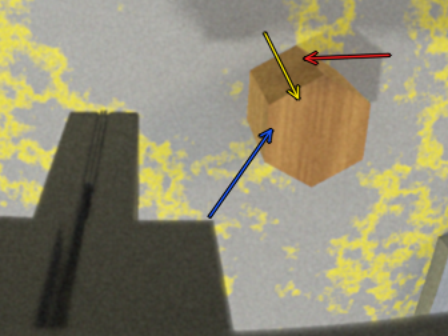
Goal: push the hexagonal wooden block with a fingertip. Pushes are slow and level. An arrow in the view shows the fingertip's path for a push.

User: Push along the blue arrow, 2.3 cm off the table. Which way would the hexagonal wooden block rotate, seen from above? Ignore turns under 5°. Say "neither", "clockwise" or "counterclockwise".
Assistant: clockwise

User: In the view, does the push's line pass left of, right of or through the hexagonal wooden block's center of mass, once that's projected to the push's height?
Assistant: Left of it

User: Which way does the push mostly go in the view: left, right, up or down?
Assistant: up

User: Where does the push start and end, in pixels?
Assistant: From (209, 216) to (270, 130)
